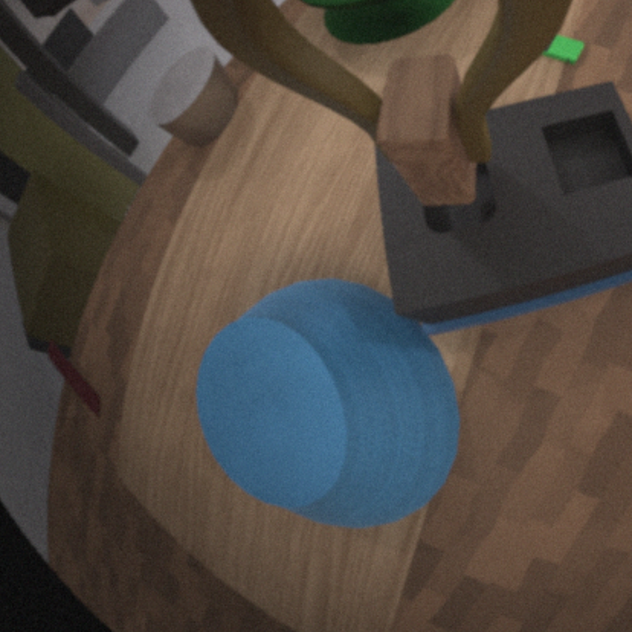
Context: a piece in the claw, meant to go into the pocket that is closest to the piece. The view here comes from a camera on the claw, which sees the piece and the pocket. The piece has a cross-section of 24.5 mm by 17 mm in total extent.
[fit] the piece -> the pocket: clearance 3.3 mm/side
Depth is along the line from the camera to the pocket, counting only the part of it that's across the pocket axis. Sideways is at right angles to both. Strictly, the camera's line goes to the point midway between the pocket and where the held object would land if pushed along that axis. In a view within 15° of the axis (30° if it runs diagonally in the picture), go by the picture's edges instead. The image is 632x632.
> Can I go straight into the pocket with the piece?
Not yet. Twist the piece 12.4 degrees anticlockwise, as seen from its rear end. Then push it straight in.

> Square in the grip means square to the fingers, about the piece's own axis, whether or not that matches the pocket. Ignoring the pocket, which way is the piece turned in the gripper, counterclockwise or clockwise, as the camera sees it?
It's turned counterclockwise in the gripper.

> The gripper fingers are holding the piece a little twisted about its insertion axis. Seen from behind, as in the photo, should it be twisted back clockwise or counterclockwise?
Clockwise

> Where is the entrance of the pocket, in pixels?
[454, 184]

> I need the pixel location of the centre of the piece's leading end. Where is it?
[449, 168]

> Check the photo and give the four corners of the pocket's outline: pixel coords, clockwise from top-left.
[415, 153], [479, 136], [500, 218], [428, 236]

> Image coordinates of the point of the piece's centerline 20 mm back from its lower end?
[433, 134]

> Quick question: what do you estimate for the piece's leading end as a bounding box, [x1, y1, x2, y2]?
[421, 134, 475, 204]

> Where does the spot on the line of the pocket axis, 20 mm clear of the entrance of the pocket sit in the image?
[440, 155]

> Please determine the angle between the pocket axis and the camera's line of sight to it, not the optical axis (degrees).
27.2

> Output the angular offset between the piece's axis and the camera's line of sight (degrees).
29.7

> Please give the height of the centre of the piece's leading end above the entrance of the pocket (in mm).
10.4

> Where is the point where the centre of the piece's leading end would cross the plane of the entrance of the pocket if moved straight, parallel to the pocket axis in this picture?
[455, 182]

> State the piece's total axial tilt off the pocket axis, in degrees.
0.2

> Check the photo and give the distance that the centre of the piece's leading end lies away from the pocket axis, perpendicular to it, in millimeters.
0.9
